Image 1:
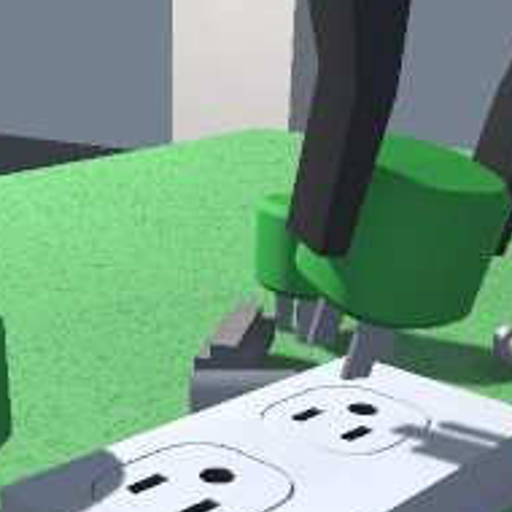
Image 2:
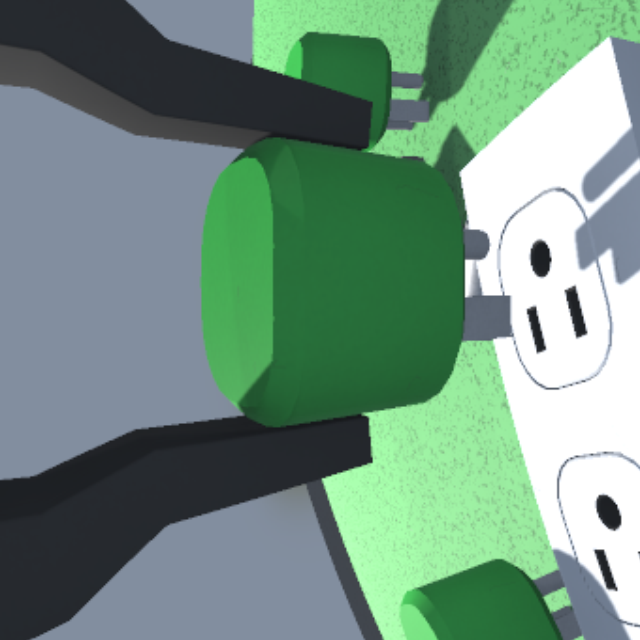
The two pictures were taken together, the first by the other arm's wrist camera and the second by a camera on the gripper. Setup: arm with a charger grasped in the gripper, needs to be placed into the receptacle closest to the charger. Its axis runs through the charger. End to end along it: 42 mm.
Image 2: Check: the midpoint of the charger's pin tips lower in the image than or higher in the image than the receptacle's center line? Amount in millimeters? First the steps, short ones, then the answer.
Tip at [482, 282], receptacle at [548, 291]
Gap along the axis ≈ 11.7 mm
Pushed straight in, it lands at [541, 276]
Its miss has a component of 16.1 px up in the image
Scale that way ≈ 5.92 px/mm
Offset = 16.1 / 5.92 = 2.7 mm
Final answer: 2.7 mm higher

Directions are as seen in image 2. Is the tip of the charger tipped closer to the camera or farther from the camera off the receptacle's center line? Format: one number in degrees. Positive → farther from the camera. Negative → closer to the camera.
14

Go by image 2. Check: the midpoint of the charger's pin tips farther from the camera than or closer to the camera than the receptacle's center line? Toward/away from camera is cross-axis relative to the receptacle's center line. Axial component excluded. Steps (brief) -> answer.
Image 2: tip at [482, 282], receptacle at [548, 291]
Image 1: tip at [356, 359], receptacle at [346, 416]
Let g be the gap along the axis, d the offset away from image 2's camera, and s the offset downward in image 2
s ≈ -2.7 mm
In image 2 it looks 10.5 mm out along the axis: 0.83 g + 0.56 d + 0.01 s = 10.5
In image 1 it looks 1.0 mm across the axis (right is positive): -0.67 d - 0.74 s = 1.0
Solving: g = 11.7 mm, d = 1.5 mm
Final answer: Farther

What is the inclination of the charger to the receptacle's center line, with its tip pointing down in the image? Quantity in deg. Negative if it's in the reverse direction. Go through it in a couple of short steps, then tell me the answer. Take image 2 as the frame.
Tip at [482, 282]
30 mm back along its center line: [316, 282]
If it were straight, that would be at [300, 301]
The difference has a component of 16.1 px up in the image
At about 7.65 px/mm, that's 16.1 / 7.65 = 2.1 mm
Its tail end leans asin(2.1 / 30) = 4° that way, so its tip points down in the image
Final answer: 4

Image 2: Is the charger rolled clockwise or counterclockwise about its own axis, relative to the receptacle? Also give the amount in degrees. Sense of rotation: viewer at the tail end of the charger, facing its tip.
17° clockwise

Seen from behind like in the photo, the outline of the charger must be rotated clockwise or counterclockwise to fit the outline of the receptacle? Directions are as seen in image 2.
counterclockwise
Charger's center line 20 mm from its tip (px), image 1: [386, 271]
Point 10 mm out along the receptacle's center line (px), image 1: [350, 371]
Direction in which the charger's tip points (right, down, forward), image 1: [-0.23, 0.81, 0.54]
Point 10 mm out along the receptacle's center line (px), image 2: [497, 297]
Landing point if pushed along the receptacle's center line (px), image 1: [351, 411]
